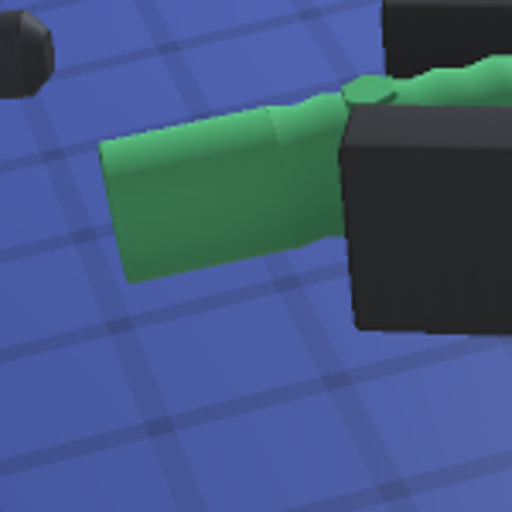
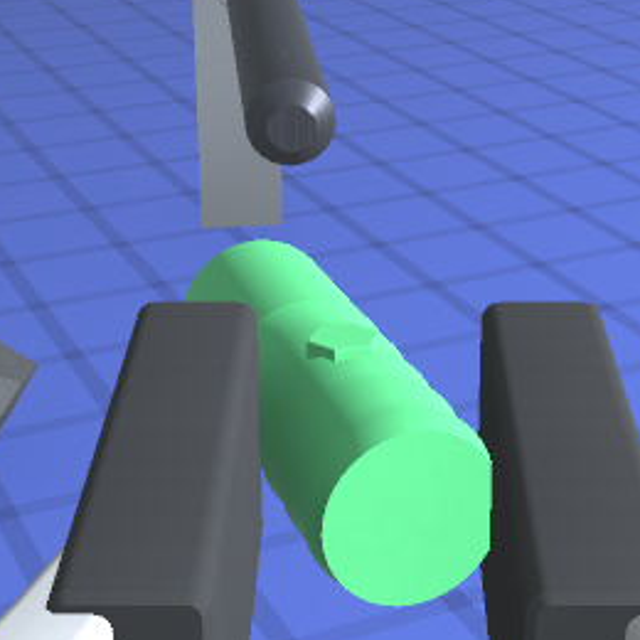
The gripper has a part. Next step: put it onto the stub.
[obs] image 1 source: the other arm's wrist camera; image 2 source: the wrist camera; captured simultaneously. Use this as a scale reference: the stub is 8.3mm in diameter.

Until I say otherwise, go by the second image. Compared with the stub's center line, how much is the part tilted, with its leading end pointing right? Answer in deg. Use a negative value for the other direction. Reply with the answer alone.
-12.4
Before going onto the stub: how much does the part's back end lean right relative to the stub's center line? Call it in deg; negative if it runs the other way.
+12.4
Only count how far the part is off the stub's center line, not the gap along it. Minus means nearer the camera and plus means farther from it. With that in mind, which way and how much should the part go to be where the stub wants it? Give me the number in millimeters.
-15.3 mm
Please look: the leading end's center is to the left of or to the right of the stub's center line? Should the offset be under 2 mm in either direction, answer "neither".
left
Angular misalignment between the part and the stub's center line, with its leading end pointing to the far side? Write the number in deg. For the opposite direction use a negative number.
+0.9
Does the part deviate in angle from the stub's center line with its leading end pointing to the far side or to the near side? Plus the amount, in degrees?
far side, 0.9 degrees
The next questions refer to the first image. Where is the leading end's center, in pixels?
x=112, y=214
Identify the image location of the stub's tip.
x=49, y=52
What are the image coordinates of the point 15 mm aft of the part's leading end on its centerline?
x=265, y=181
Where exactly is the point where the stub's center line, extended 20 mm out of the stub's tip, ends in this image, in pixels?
x=260, y=37
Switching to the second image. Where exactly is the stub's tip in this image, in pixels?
x=292, y=128
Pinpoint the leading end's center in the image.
x=255, y=312
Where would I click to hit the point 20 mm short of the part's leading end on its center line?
x=320, y=397
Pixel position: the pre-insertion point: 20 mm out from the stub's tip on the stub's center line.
x=310, y=203
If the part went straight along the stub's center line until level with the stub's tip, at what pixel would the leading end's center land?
x=253, y=294
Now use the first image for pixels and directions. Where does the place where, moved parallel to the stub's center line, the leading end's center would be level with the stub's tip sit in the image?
x=70, y=216
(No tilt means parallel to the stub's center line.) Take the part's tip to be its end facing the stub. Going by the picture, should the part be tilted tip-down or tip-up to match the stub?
tip-up
